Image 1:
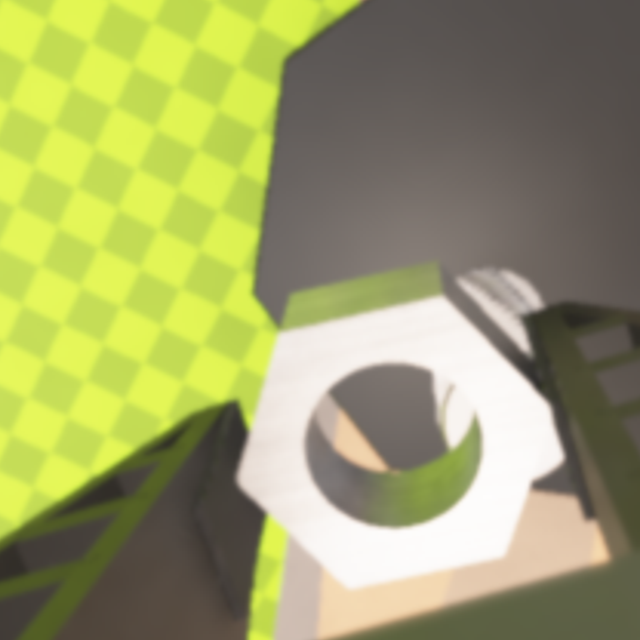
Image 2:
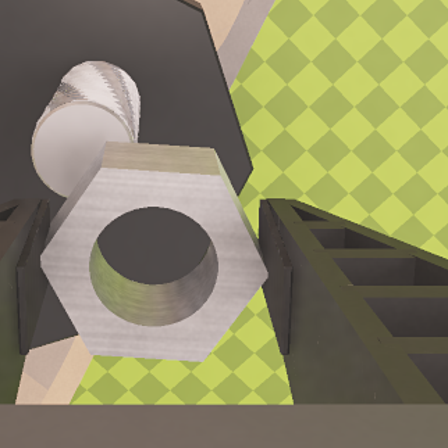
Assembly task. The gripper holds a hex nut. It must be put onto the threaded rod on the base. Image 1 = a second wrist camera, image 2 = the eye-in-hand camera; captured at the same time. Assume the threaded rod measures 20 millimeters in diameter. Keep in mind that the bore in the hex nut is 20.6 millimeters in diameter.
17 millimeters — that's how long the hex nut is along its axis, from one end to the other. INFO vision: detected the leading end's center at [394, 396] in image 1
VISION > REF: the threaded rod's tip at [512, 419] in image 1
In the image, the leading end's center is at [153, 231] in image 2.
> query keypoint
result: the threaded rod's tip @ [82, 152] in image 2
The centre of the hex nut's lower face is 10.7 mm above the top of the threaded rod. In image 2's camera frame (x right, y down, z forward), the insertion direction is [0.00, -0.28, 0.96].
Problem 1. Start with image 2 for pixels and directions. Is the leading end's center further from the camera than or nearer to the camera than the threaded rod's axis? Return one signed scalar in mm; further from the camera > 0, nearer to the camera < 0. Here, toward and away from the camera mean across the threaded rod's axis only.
+10
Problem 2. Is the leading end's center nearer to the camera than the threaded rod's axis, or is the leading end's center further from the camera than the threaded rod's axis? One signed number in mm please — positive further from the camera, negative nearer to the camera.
+10
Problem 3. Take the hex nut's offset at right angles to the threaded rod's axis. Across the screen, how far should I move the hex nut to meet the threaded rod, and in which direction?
15 mm to the left
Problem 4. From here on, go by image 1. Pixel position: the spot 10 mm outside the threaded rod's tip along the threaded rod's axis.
[519, 447]
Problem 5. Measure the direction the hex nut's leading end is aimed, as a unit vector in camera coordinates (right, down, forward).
[0.00, -0.28, 0.96]
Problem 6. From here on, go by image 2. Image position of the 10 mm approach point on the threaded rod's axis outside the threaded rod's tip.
[78, 167]
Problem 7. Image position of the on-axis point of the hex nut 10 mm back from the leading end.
[153, 251]
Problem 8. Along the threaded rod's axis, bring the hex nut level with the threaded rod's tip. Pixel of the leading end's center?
[154, 211]
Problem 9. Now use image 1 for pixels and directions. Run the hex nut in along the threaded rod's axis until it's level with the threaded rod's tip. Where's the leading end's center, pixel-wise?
[393, 369]
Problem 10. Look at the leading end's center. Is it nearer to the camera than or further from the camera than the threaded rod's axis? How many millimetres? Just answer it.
9 mm nearer
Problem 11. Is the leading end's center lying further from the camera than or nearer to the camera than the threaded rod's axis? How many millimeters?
9 mm nearer
